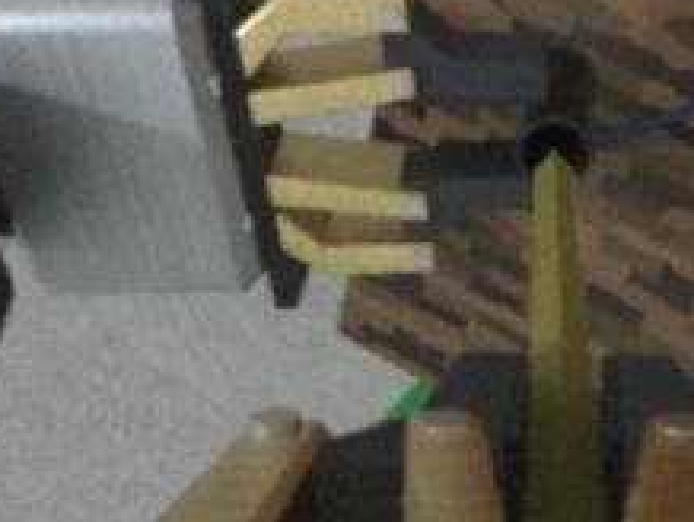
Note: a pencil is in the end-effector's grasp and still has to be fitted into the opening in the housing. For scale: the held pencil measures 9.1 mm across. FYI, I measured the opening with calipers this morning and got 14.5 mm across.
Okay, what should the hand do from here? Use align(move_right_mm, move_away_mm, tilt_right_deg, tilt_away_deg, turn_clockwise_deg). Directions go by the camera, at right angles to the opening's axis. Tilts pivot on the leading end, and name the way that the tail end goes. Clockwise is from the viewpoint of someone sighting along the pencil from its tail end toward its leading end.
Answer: align(0.0, 0.8, -1, 11, 0)
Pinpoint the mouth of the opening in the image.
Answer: (553, 153)
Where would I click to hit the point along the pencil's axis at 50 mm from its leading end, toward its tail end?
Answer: (556, 240)
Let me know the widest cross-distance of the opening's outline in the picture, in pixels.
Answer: 66 px
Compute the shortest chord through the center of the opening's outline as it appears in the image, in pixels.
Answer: 59 px
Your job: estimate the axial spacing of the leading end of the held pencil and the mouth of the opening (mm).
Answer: 1.0 mm
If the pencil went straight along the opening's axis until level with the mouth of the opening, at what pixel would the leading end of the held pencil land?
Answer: (553, 150)
